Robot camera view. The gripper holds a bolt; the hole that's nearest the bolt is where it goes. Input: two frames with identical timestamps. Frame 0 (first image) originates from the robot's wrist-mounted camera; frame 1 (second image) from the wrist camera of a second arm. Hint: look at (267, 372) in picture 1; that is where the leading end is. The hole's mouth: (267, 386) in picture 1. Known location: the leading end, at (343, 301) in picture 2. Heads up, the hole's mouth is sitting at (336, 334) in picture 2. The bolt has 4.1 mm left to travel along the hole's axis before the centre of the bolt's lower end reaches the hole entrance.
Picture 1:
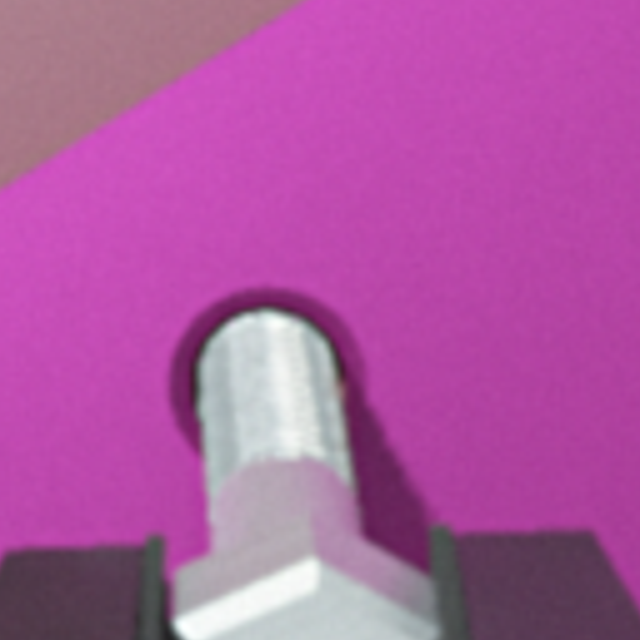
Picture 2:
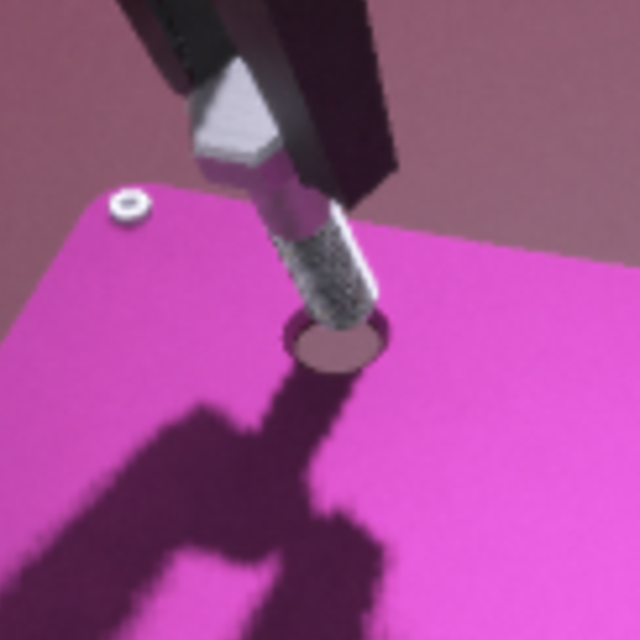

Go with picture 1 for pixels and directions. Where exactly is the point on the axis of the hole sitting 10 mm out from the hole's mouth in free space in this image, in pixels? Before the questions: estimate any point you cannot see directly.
(269, 415)
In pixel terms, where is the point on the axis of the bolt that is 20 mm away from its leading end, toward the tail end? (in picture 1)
(286, 534)
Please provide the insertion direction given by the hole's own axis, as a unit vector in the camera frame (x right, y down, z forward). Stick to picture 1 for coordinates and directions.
[-0.03, -0.27, 0.96]
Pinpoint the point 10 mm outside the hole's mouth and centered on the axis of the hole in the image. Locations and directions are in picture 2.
(329, 269)
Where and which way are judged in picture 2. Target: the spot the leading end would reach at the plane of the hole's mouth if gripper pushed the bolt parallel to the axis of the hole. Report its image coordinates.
(346, 327)
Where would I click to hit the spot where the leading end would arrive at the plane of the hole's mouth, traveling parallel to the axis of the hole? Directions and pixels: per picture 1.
(266, 361)
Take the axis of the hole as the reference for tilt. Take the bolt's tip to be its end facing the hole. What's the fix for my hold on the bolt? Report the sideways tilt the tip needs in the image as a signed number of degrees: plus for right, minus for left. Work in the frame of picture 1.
2°
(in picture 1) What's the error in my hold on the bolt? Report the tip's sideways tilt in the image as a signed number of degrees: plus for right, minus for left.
-2°
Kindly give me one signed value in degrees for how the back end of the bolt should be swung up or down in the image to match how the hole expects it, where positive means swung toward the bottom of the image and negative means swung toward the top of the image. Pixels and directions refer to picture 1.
-16°
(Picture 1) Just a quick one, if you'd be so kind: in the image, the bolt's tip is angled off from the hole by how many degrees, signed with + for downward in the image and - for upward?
-16°
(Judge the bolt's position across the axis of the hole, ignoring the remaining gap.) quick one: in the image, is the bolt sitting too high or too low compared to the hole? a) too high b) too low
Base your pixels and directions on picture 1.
a
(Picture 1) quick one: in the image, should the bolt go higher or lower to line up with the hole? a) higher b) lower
b
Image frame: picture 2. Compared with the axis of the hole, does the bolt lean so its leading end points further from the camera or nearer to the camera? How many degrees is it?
11 degrees further
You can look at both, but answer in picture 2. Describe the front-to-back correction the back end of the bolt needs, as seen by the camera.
Leaning away from the camera
